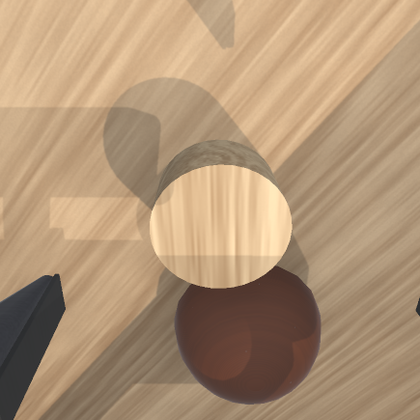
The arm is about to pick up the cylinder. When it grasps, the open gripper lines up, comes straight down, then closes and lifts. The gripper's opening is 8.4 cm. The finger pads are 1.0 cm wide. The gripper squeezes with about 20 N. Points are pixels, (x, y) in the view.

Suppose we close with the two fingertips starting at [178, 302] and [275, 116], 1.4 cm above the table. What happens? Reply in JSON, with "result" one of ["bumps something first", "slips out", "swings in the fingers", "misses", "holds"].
{"result": "holds"}
